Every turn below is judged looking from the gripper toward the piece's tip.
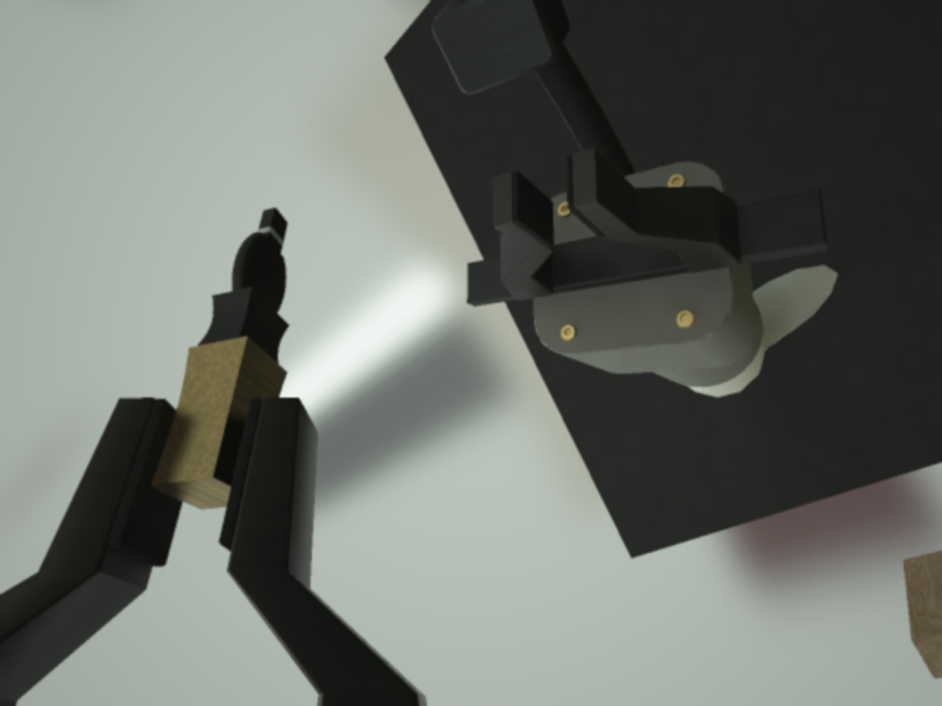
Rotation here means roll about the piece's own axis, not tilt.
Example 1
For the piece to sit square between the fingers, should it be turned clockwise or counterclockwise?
clockwise
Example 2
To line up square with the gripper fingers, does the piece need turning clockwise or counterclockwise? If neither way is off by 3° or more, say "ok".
clockwise
